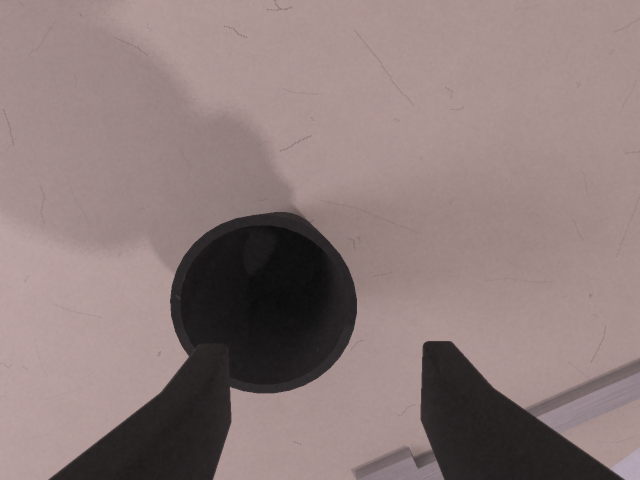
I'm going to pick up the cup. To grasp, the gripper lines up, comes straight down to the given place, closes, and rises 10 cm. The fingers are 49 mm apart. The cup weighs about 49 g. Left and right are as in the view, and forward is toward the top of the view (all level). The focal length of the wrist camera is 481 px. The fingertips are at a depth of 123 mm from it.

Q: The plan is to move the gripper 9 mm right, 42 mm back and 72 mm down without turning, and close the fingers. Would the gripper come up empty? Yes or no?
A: Yes

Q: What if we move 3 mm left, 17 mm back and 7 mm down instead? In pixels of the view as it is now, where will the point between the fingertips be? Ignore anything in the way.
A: (313, 429)

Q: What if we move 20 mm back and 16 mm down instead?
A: (324, 420)

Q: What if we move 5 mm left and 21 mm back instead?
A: (304, 457)

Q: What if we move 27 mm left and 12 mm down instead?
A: (228, 364)
